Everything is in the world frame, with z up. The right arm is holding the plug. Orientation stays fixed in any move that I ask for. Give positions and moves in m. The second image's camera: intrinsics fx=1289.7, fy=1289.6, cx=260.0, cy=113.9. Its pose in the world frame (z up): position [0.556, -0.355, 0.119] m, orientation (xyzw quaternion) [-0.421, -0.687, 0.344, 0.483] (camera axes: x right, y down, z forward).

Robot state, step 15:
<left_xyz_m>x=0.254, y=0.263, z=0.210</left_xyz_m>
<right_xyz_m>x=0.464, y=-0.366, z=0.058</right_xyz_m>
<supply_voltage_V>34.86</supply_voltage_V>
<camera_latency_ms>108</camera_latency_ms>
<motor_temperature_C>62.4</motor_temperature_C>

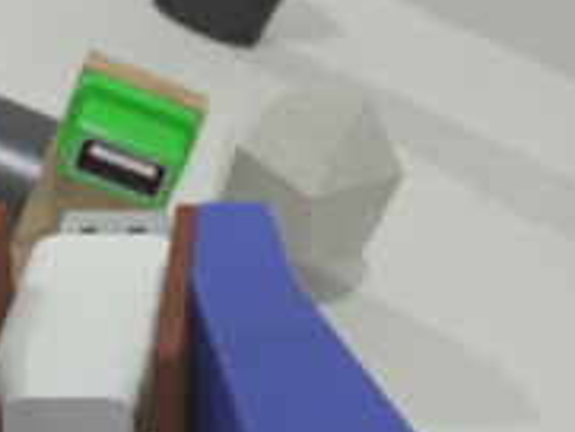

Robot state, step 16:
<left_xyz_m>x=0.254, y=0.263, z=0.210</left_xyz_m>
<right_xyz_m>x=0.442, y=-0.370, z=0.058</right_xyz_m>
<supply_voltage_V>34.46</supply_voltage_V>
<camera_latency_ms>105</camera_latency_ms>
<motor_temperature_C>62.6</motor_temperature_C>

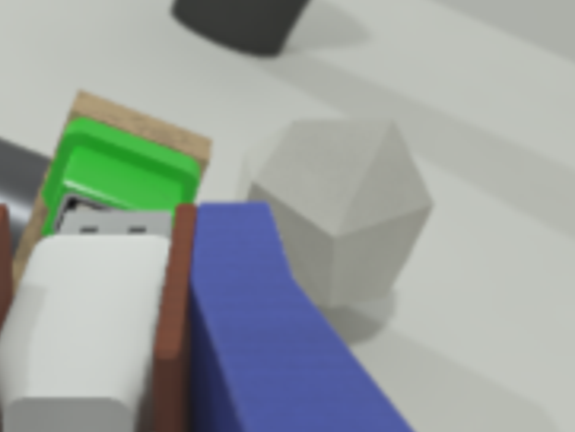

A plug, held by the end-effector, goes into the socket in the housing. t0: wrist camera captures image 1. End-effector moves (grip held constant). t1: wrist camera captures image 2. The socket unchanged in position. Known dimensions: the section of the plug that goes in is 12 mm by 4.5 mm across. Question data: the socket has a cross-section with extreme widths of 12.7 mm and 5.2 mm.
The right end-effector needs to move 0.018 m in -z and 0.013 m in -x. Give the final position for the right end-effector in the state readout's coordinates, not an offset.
x=0.429, y=-0.370, z=0.040
